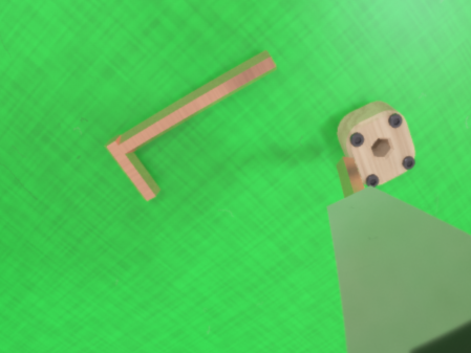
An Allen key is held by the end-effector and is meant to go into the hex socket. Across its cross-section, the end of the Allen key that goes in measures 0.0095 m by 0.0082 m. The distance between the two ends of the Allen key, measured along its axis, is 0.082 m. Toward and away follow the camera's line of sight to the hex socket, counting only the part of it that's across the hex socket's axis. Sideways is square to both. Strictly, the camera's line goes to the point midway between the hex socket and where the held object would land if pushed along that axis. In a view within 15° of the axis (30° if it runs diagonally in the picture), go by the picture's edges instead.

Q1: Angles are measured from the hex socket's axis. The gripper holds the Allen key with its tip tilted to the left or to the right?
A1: The tip is tilted to the right.
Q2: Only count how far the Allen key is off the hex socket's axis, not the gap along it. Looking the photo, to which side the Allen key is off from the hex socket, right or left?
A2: Left
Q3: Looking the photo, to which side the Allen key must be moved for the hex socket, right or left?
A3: Right
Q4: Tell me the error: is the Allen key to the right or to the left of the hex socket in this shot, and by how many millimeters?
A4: To the left, 16.9 millimeters
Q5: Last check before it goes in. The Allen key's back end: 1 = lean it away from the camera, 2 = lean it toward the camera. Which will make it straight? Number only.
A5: 1
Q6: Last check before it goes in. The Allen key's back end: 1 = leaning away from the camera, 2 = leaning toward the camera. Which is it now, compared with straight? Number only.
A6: 2
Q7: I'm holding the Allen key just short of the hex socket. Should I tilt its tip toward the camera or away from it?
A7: Toward the camera.
